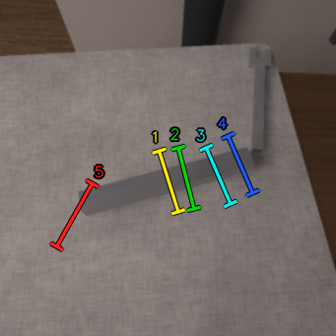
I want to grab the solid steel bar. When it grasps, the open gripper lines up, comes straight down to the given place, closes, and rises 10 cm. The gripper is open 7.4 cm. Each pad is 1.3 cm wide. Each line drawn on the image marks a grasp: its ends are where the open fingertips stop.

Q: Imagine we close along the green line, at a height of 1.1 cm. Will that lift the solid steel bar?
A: Yes
